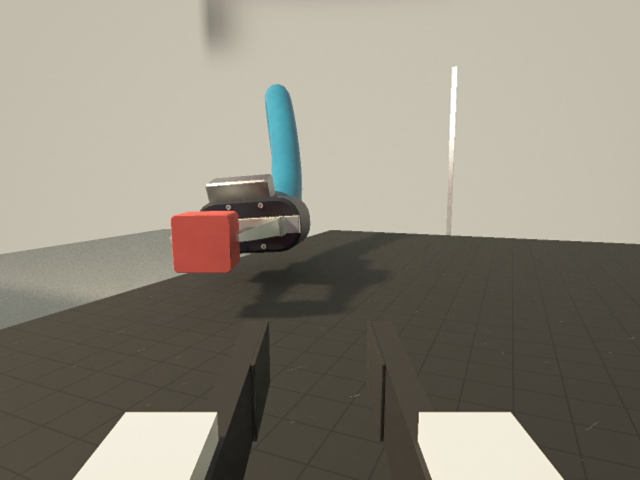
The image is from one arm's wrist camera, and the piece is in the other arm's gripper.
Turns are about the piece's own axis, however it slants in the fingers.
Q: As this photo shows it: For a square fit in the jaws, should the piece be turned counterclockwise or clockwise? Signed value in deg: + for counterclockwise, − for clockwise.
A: 4
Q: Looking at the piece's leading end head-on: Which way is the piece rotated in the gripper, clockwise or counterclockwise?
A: Clockwise
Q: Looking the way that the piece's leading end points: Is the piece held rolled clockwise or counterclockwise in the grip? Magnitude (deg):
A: 4° counterclockwise
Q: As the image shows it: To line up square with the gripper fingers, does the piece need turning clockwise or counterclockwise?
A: Counterclockwise
